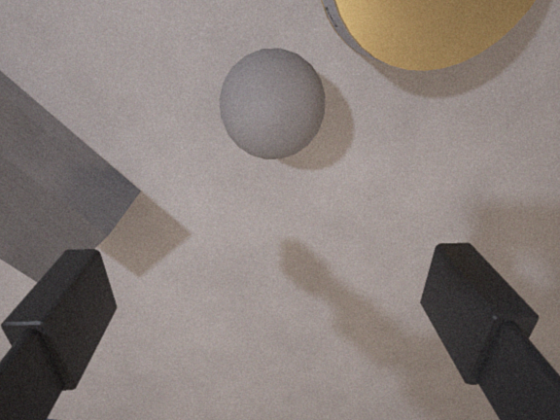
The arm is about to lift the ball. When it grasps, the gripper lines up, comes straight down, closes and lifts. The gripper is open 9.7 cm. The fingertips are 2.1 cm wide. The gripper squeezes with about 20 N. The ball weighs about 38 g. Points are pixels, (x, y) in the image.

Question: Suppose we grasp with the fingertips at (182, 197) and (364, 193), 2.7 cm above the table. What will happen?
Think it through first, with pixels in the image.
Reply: Way in: clear.
Between the pads: nothing. They close 1.1 cm to the side of it.
Answer: The fingers miss it, and close on air.
